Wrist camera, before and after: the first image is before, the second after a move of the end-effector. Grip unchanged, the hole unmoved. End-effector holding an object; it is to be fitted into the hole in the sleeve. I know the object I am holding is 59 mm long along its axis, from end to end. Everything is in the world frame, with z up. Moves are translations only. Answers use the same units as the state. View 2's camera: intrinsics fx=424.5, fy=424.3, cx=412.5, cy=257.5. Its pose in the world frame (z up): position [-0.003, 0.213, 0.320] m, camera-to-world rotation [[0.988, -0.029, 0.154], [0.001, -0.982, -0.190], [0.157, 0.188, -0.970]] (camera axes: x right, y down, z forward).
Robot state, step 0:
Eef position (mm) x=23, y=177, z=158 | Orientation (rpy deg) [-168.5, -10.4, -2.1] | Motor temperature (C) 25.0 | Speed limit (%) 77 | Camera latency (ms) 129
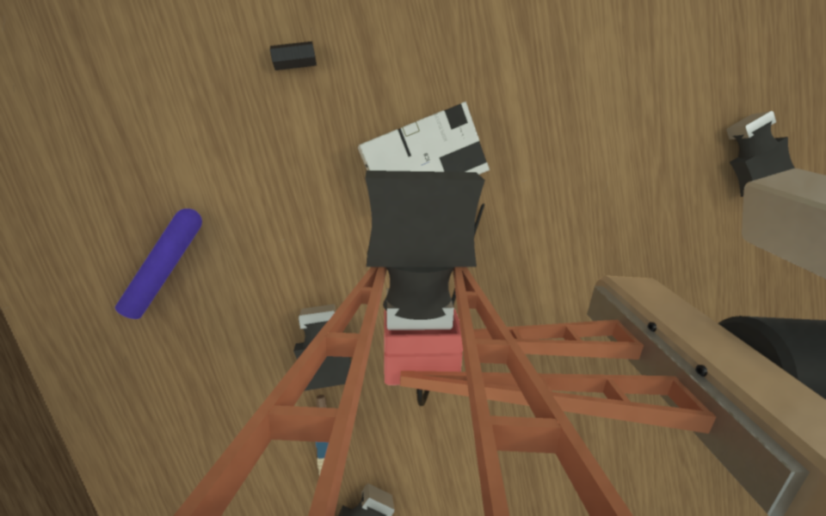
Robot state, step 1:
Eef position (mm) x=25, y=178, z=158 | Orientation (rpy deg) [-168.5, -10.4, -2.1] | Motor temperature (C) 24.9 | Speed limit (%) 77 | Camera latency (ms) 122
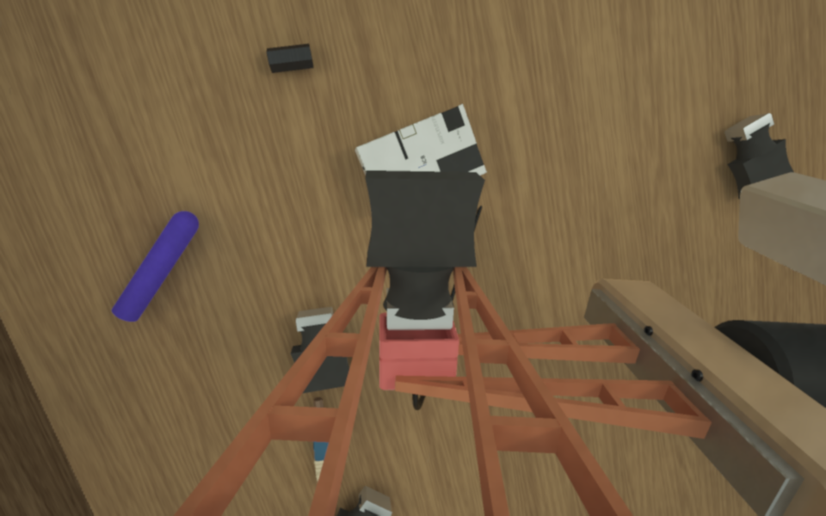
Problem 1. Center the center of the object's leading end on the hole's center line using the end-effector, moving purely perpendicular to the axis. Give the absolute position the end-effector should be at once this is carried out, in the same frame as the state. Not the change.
x=25, y=178, z=158
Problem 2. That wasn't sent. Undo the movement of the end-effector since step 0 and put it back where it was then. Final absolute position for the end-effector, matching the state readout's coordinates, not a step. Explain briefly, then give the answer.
Now at x=25, y=178, z=158
Move by x=-2, y=-1, z=0
x: 25 - 2 = 23
y: 178 - 1 = 177
z: 158 + 0 = 158
Final answer: x=23, y=177, z=158
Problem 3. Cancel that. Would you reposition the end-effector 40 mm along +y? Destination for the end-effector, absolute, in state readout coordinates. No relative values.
x=25, y=218, z=158
